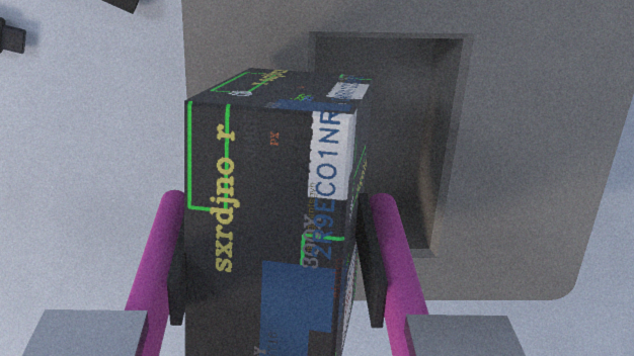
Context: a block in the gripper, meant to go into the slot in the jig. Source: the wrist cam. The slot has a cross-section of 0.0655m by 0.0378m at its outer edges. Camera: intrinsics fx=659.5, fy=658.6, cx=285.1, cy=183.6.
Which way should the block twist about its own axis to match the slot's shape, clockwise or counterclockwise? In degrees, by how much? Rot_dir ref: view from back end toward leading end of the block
0°
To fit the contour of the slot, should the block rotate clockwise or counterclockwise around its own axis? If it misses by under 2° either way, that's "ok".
ok
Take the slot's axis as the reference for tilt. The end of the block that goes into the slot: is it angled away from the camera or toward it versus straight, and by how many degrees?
Away from the camera, 16°
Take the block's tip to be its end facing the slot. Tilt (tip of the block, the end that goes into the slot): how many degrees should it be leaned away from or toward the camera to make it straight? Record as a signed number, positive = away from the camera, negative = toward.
-16°
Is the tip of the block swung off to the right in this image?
Yes.
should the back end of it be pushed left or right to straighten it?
right
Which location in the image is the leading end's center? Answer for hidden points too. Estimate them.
(304, 184)
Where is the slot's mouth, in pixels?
(379, 155)
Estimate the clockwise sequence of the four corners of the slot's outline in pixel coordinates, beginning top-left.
(316, 39), (465, 41), (431, 252), (306, 252)
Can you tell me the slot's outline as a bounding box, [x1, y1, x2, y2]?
[306, 39, 465, 252]
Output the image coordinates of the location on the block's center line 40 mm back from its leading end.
(271, 241)
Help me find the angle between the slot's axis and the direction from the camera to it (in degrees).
29°
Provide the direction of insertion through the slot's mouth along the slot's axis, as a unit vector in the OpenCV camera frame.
[-0.03, -0.50, 0.87]
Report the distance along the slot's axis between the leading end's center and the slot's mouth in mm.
12.5 mm
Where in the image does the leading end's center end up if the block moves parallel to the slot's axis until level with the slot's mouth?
(302, 161)
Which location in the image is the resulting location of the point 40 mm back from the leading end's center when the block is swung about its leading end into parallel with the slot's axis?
(315, 280)
